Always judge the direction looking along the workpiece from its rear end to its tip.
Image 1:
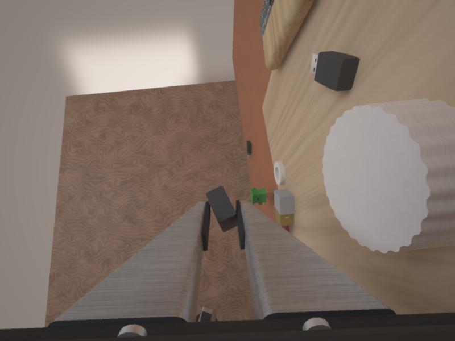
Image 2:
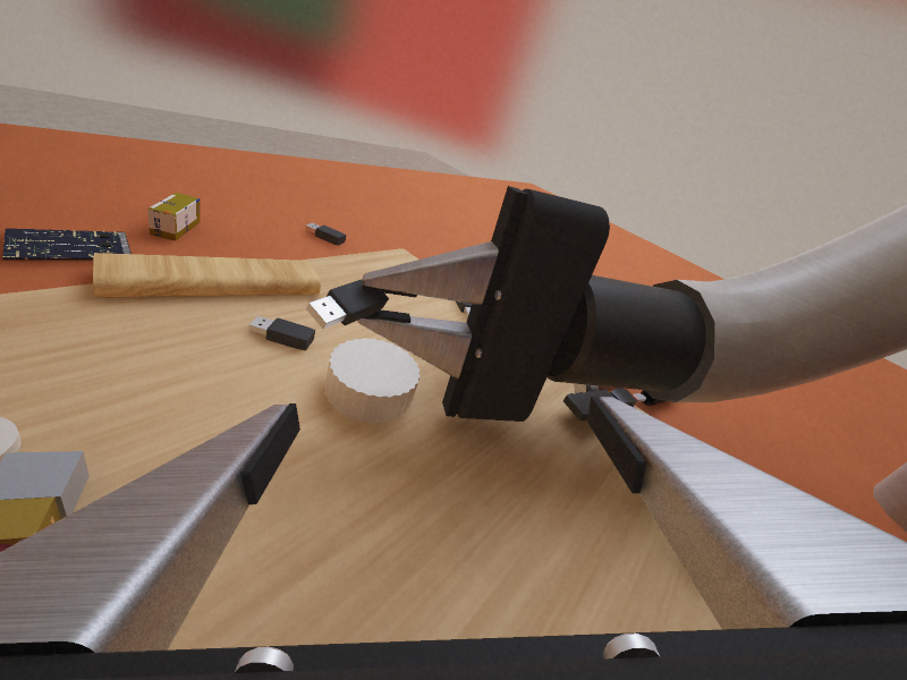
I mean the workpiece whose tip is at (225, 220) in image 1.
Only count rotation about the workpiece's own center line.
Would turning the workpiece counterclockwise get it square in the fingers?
No
